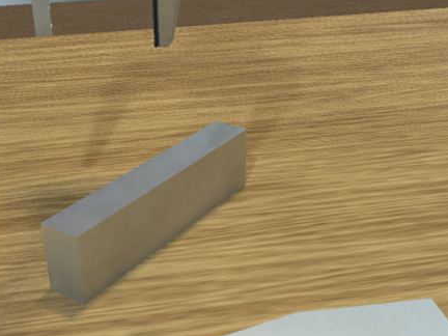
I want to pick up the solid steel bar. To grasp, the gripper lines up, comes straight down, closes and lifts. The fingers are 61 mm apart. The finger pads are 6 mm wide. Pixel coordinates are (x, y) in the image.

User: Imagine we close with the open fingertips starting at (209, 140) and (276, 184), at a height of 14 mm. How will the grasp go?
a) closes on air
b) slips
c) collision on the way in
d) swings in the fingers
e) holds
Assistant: b
